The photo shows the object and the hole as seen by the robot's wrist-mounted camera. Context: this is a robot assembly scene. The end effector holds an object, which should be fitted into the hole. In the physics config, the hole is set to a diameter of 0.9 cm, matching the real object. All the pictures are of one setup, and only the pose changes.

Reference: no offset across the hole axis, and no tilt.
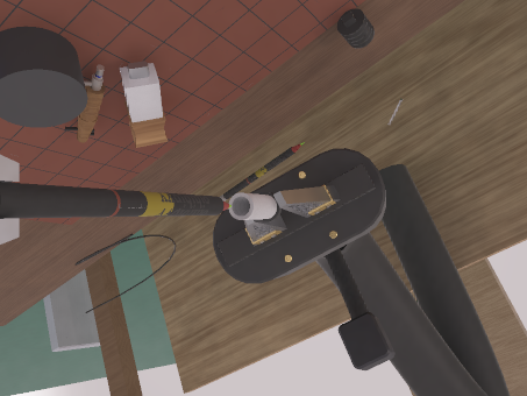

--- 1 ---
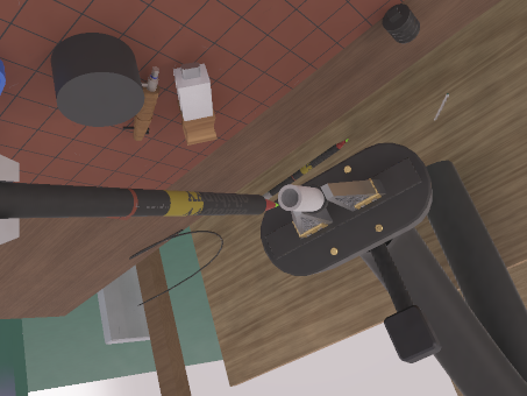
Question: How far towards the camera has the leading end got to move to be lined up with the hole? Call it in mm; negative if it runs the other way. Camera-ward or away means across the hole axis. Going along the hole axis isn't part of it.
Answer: -6.9
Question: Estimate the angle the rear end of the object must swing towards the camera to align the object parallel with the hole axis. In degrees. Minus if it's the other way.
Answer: +7
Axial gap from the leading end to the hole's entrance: 27.3 mm

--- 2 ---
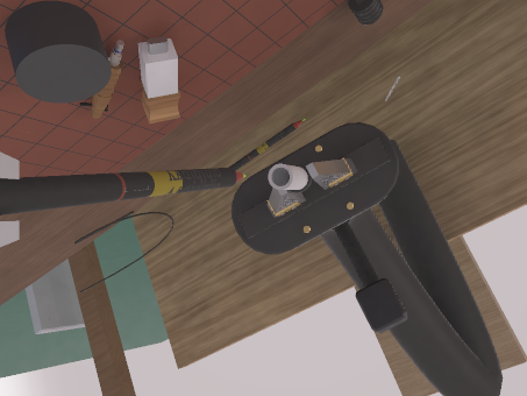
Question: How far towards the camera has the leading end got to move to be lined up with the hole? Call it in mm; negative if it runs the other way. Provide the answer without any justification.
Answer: +7.8
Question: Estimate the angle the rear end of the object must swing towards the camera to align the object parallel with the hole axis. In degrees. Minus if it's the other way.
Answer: +7
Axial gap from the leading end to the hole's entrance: 26.6 mm
